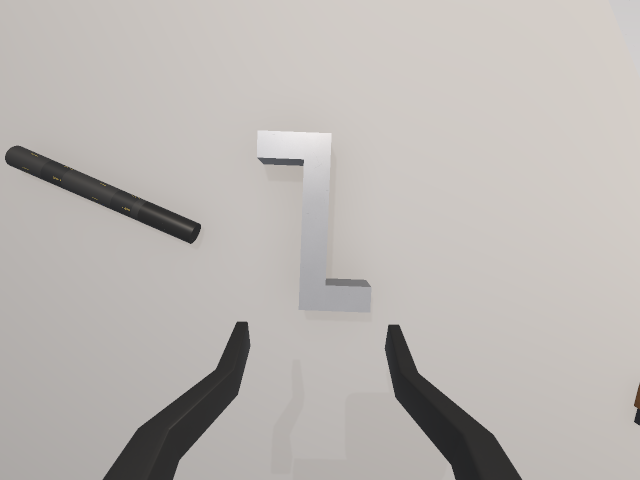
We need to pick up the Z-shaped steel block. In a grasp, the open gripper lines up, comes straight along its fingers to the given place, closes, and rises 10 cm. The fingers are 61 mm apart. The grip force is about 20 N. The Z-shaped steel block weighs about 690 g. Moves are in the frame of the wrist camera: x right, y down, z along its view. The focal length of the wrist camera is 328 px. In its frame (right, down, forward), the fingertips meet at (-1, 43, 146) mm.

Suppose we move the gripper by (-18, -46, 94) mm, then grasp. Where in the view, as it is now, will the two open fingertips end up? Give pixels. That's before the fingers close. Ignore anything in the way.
(252, 234) and (335, 236)

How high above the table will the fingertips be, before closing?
9 mm

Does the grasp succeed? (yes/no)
yes

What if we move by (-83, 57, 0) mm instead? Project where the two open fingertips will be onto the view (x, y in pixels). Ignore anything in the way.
(61, 463) and (198, 466)

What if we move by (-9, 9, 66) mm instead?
(256, 319) and (351, 320)

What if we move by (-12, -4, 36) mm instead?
(242, 309) and (352, 311)

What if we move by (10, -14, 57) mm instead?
(286, 284) and (384, 286)

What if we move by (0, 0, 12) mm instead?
(254, 327) and (381, 330)

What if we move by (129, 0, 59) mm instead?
(476, 307) and (573, 309)
